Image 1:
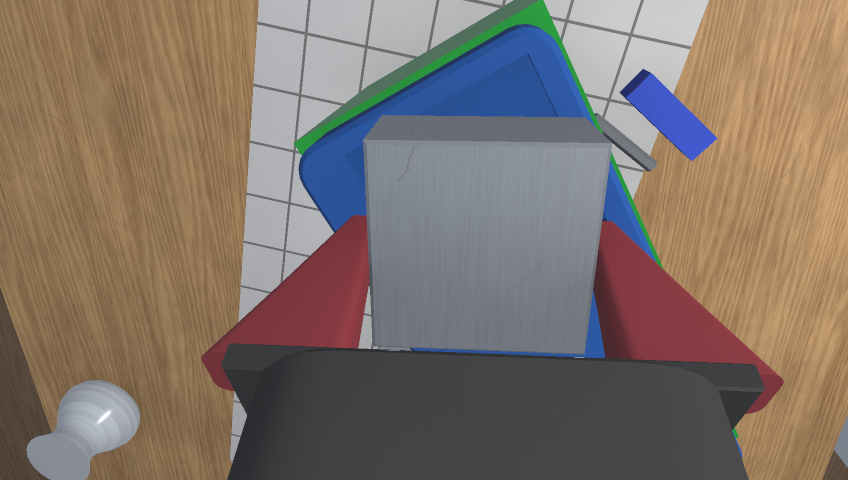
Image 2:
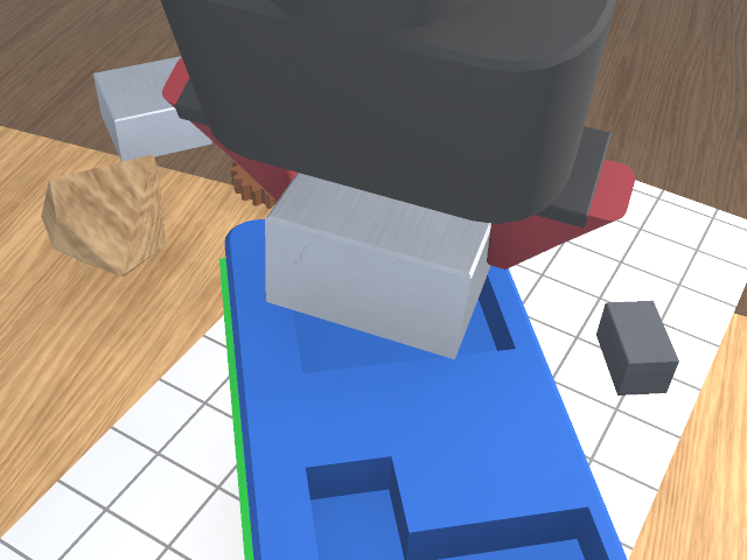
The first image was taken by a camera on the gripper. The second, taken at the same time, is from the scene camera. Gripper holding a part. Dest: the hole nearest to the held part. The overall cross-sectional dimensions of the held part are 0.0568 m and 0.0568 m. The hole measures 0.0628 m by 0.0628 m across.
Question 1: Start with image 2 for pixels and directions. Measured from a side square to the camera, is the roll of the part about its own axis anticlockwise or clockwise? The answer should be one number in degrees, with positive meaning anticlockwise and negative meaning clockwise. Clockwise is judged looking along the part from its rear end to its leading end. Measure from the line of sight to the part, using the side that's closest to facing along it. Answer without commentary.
-14
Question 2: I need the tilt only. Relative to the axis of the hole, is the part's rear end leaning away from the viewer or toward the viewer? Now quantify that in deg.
0°
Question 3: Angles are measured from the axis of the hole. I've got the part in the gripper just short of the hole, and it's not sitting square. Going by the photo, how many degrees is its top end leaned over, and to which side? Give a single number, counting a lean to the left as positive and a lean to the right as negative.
-2°
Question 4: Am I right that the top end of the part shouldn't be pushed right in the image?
Yes
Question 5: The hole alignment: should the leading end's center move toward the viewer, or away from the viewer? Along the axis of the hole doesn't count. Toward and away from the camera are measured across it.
away
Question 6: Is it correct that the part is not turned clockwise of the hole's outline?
No
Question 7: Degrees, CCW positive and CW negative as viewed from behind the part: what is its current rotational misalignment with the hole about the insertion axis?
-29°
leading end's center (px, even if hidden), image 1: (478,210)
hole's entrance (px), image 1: (479,195)
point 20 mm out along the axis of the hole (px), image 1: (478,219)
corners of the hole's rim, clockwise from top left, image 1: (344,155), (528,53), (614,236), (440,310)
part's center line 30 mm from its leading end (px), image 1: (480,250)
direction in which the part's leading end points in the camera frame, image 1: [0.07, -0.39, 0.92]
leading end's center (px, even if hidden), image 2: (390,269)
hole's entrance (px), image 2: (390,285)
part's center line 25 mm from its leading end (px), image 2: (397,205)
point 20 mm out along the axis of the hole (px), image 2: (393,237)
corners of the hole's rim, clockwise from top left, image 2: (279,228), (463,212), (515,348), (302,373)
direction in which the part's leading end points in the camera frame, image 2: [-0.08, 0.72, 0.69]
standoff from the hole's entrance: 8.4 mm
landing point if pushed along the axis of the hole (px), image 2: (388,288)
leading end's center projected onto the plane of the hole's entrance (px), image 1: (479,200)
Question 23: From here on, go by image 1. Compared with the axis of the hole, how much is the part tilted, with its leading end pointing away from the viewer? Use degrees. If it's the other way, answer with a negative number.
1
